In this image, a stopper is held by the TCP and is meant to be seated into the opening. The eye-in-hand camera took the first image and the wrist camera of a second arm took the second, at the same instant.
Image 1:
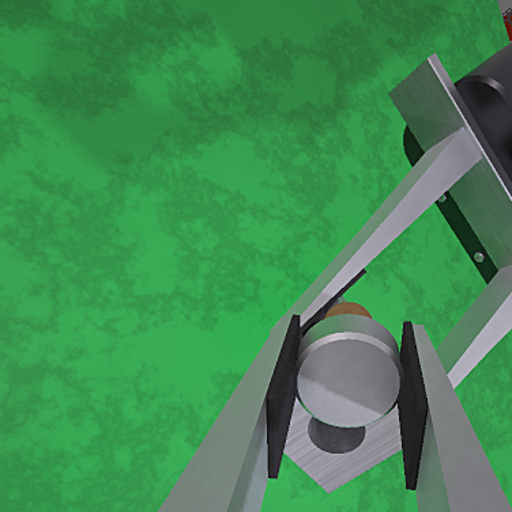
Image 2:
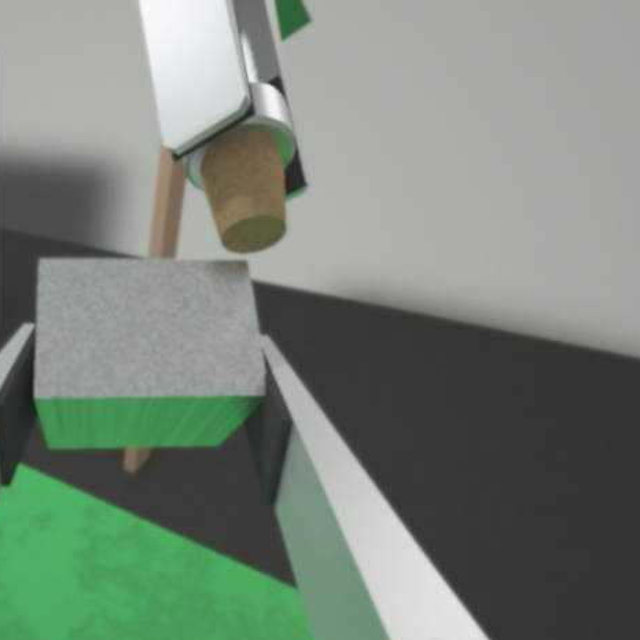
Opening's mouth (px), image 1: (336, 430)
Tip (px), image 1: (348, 324)
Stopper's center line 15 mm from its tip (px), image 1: (348, 352)
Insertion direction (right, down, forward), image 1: [0.08, -0.45, 0.89]
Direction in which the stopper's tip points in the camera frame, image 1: [0.06, -0.45, 0.89]
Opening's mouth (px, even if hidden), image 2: (120, 306)
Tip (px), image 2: (253, 235)
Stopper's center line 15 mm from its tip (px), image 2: (242, 175)
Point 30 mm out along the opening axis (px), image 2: (116, 205)
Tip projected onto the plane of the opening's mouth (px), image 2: (254, 244)
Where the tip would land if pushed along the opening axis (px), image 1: (348, 321)
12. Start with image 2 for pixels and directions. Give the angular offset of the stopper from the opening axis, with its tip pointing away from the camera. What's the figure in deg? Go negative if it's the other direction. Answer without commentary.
1
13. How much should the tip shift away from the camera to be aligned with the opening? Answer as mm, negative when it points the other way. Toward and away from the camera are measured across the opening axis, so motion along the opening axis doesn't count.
19
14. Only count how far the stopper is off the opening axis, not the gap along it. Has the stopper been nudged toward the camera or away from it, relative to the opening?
Toward it
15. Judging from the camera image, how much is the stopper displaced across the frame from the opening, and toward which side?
29 mm toward the right
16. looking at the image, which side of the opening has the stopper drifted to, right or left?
right
